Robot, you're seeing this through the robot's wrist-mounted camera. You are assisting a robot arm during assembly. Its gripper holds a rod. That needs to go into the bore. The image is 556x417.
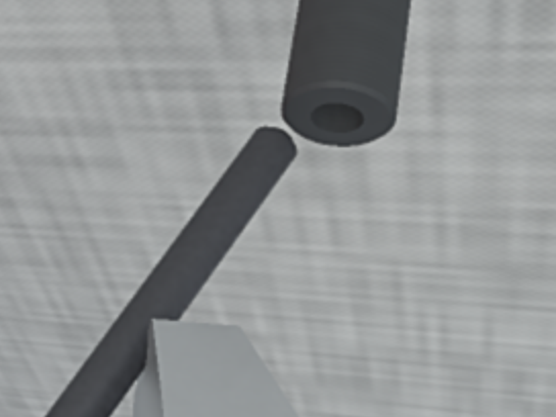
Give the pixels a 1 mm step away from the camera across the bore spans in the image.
6.6
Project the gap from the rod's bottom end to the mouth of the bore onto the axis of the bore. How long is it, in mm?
1.8 mm
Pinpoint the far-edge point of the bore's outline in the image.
(334, 132)
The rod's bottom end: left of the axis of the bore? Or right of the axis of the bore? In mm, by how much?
4.5 mm left
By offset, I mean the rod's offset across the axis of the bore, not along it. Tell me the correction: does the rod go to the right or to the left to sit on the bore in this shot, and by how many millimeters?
To the right, 4.5 millimeters
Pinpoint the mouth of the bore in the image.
(337, 118)
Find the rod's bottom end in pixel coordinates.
(279, 138)
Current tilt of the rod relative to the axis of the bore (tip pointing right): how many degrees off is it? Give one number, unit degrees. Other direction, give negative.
21
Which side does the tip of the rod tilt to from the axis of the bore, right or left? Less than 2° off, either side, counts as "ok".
right
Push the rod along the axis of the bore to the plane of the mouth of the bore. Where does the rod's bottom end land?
(282, 121)
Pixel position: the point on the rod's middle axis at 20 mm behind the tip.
(161, 300)
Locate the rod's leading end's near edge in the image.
(281, 128)
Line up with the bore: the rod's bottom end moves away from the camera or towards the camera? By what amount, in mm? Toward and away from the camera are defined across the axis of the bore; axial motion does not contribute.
1.5 mm towards
